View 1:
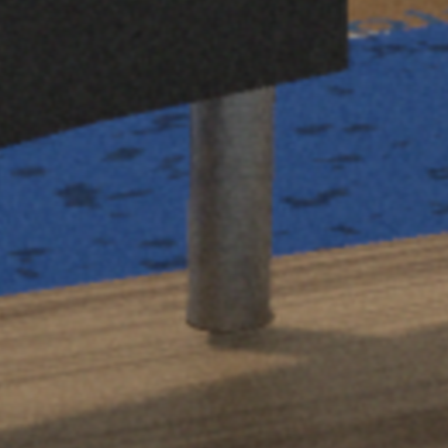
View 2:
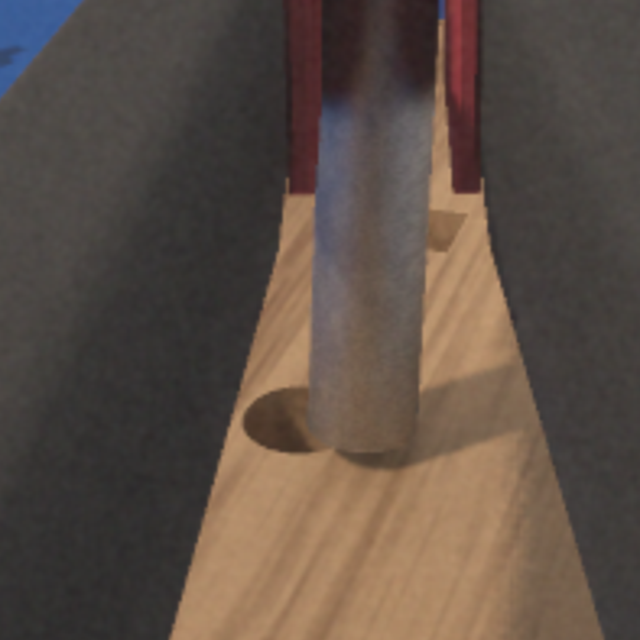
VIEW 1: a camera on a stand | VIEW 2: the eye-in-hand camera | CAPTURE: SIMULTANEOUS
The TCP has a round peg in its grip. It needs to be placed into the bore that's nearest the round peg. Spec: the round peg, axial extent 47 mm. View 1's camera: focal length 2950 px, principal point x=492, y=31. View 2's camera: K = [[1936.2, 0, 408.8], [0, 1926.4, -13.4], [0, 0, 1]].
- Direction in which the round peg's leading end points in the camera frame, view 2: [-0.05, 0.95, 0.32]
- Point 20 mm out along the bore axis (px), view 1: x=220, y=117
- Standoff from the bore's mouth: 1.8 mm

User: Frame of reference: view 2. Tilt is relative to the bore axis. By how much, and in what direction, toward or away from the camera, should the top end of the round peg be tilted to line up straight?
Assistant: 3° toward the camera

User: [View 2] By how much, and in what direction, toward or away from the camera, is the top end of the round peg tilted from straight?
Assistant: 3° away from the camera

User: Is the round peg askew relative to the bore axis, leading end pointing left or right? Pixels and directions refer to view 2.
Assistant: Left

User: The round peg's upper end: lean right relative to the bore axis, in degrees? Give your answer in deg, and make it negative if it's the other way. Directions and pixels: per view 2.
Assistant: 3
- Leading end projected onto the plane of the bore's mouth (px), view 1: x=229, y=336
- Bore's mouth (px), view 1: x=230, y=318
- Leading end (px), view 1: x=228, y=317

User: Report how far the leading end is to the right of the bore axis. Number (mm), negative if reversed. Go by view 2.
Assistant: 4.4
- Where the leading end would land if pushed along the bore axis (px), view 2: x=362, y=444
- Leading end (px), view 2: x=362, y=423
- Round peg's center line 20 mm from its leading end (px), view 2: x=373, y=166
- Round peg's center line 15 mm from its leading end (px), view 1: x=231, y=164

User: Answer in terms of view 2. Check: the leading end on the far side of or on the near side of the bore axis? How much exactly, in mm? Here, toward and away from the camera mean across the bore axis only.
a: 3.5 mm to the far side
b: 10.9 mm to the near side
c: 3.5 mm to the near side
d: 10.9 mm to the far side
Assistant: c

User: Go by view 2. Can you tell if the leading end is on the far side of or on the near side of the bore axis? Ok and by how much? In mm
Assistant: 3.5 mm to the near side
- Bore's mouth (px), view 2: x=301, y=418
